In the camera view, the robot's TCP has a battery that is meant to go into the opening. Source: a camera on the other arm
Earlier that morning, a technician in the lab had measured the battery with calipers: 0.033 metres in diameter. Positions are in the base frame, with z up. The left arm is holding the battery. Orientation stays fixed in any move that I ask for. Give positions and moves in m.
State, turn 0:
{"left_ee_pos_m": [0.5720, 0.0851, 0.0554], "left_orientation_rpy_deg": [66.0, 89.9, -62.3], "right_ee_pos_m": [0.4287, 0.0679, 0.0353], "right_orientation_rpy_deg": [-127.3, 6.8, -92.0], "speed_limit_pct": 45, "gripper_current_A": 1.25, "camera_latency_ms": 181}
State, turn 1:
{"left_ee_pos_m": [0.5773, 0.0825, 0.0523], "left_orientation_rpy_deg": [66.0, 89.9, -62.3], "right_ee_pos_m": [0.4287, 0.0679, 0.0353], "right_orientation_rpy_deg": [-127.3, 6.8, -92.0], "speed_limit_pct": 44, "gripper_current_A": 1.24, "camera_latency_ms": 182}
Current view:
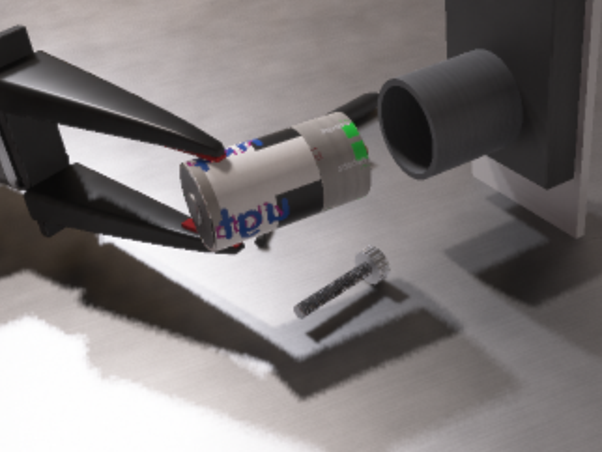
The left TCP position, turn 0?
[0.5720, 0.0851, 0.0554]
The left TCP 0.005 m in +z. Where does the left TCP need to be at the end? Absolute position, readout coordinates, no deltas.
[0.5773, 0.0825, 0.0573]
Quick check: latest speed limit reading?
44%
